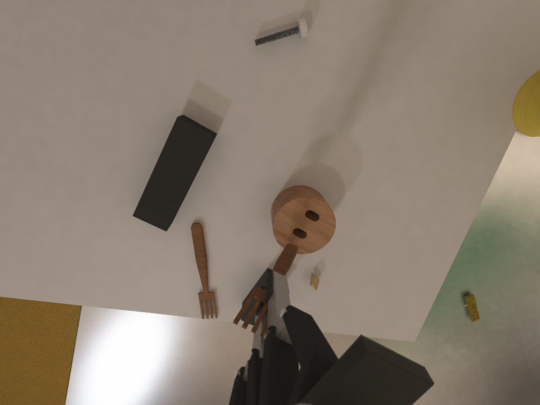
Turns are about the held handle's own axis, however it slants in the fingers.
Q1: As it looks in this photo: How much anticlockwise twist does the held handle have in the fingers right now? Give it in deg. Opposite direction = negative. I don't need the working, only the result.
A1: 14
